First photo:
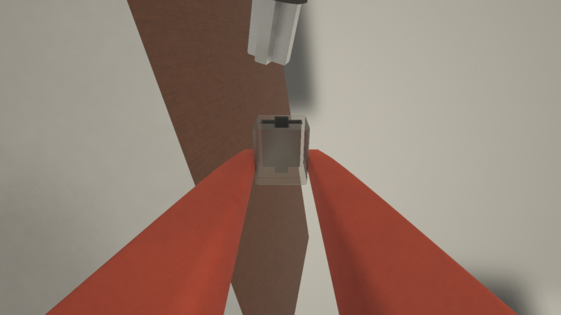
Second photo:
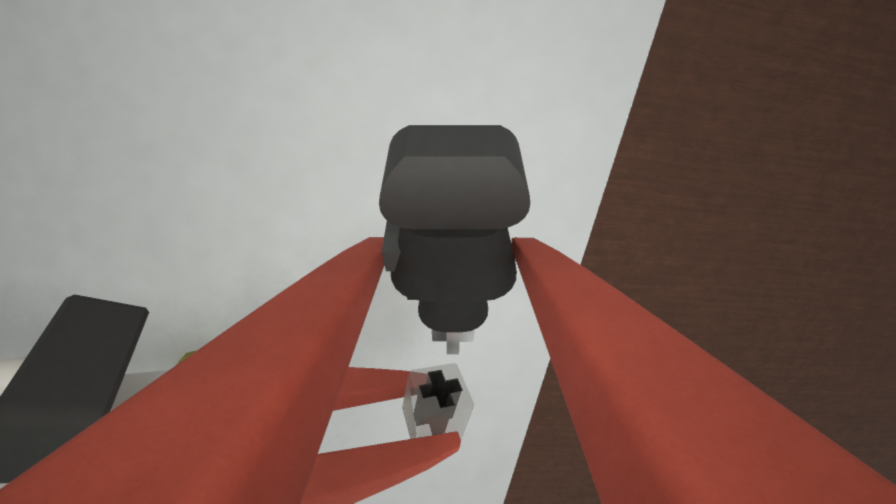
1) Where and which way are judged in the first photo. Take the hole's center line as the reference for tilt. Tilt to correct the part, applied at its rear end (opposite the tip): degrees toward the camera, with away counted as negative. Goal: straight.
-16°
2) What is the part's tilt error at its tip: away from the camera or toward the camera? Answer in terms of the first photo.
The tip is off by 16° away from the camera.
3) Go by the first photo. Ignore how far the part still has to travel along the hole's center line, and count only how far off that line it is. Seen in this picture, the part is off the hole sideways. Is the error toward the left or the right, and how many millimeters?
Toward the left, 6.4 mm
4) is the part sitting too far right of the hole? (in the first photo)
no
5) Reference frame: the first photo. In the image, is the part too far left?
Yes
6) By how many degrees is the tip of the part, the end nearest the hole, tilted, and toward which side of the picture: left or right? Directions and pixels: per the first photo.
11° to the left
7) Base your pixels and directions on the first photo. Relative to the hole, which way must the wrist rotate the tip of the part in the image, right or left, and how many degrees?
Right, 11 degrees
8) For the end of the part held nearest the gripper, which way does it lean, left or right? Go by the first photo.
right
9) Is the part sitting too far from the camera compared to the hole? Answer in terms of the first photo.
Yes
